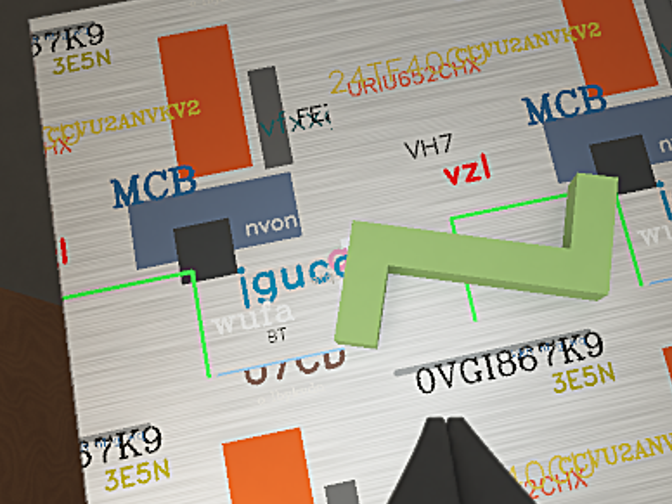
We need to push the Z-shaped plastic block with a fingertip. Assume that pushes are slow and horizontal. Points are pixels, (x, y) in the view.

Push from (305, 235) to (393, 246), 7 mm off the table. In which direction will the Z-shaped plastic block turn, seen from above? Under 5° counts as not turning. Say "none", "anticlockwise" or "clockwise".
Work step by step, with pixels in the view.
In the view, it goes mostly right.
The center of mass is at (477, 261).
The push's line passes through the center of mass.
Pushing right, through the center of mass, slides it with almost no turn.
Answer: none
